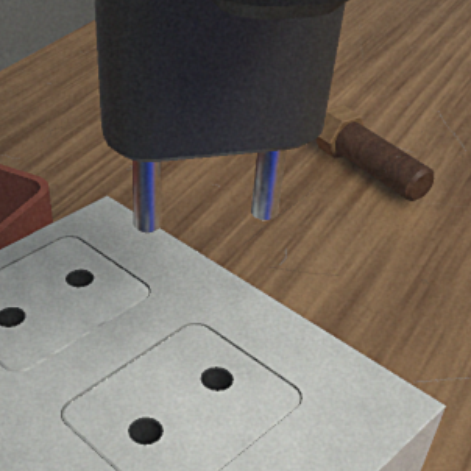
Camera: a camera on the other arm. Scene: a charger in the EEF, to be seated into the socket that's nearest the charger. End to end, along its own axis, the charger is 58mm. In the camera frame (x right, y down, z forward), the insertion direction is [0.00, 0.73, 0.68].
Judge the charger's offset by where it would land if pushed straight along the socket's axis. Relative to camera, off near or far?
Far
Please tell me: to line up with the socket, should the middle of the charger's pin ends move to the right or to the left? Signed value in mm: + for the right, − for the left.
-2.8
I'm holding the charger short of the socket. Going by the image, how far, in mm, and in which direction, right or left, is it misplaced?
2.8 mm, right
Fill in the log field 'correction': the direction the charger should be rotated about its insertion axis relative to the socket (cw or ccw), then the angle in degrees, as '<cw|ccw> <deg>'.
ccw 33
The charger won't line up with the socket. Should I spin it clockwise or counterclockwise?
Spin it 33° counterclockwise.
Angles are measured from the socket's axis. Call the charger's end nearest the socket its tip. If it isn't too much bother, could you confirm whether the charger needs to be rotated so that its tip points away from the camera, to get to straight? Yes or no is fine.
No
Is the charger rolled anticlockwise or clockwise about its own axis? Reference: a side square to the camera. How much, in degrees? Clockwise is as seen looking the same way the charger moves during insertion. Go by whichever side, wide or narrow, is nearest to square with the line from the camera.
15° anticlockwise
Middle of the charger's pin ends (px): (206, 220)
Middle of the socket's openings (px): (182, 403)
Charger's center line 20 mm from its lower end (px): (213, 105)
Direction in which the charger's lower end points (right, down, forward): [0.00, 0.71, 0.70]
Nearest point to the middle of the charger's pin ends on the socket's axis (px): (187, 238)
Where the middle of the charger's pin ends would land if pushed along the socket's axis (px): (198, 385)
